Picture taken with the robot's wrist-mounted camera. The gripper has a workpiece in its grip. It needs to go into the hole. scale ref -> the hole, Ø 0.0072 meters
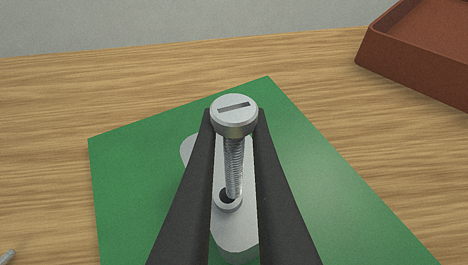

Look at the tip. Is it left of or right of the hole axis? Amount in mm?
right, 2 mm
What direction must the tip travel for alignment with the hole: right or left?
left
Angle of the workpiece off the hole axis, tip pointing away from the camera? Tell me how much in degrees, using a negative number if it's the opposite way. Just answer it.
-3
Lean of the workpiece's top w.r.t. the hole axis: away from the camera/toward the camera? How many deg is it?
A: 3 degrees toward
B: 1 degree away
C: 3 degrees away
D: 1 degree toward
C
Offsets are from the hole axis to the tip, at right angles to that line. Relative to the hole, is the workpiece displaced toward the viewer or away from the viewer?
Toward the viewer
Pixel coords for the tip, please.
(233, 191)
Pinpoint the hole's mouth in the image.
(227, 194)
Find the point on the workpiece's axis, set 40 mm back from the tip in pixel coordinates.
(234, 112)
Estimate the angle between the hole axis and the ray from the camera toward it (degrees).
23 degrees
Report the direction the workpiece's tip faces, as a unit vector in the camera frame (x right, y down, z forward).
[0.00, 0.66, 0.75]
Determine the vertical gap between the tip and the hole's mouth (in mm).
8 mm
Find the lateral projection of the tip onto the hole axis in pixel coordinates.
(226, 186)
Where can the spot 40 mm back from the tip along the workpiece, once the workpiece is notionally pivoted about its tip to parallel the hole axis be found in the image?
(227, 120)
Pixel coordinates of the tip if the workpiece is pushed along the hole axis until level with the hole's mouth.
(234, 200)
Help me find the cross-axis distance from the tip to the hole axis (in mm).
3 mm
